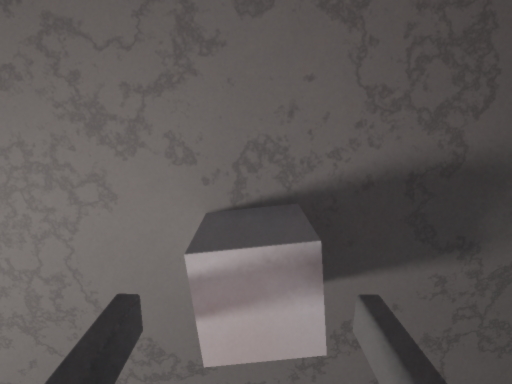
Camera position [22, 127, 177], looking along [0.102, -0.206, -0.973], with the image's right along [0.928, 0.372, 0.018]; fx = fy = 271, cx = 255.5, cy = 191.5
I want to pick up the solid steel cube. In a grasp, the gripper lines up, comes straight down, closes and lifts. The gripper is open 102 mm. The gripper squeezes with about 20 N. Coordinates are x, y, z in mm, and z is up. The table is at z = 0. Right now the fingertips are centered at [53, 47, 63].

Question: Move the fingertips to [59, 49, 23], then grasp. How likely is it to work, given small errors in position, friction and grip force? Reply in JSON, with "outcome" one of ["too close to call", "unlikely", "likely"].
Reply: {"outcome": "too close to call"}

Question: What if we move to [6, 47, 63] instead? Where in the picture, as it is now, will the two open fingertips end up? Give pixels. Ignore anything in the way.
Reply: [43, 280] and [264, 281]
